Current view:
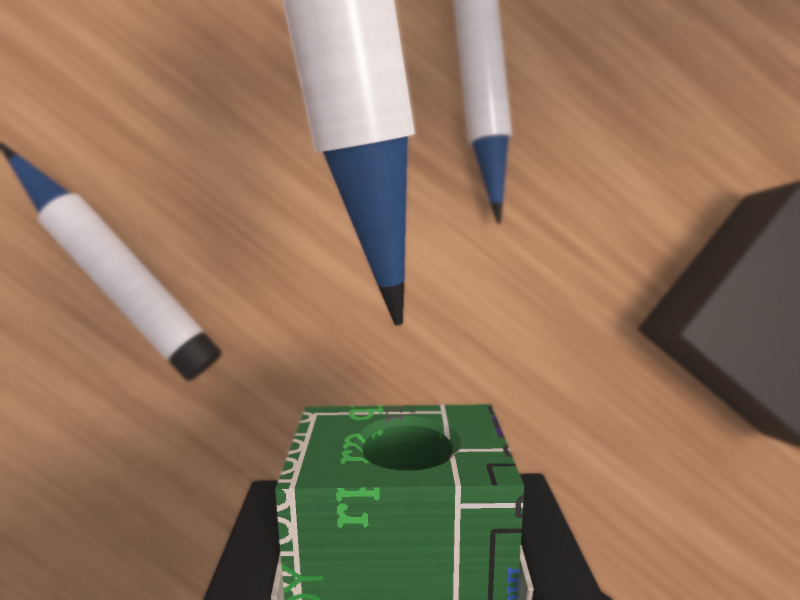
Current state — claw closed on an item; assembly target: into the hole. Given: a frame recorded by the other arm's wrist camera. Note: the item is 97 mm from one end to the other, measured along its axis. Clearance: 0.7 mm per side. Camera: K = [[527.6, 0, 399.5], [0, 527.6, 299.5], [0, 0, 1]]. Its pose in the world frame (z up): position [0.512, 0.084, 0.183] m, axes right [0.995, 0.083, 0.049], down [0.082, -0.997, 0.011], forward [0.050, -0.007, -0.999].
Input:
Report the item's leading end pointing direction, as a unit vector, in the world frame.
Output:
[0.26, -0.92, -0.29]

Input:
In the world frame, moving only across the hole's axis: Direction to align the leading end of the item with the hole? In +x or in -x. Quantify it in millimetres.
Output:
1 mm +x

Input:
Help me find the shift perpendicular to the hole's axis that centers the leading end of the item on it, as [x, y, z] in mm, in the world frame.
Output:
[1.4, 0.6, -2.0]

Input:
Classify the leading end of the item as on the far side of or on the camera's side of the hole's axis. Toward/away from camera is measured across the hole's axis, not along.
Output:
camera's side

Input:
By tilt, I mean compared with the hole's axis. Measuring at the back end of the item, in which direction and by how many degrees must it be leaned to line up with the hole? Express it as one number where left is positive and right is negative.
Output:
-9°

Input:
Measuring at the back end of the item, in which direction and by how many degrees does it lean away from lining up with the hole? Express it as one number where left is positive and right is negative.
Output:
+9°

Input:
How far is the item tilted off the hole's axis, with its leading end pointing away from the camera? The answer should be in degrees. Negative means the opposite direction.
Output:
+4

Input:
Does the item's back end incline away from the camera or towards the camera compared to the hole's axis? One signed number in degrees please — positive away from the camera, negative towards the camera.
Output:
-4
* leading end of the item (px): [398, 323]
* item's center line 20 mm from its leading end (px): [375, 199]
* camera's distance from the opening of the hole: 9.5 cm
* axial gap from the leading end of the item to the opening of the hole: 22 mm
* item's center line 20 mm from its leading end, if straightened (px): [397, 196]
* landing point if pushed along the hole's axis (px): [400, 447]
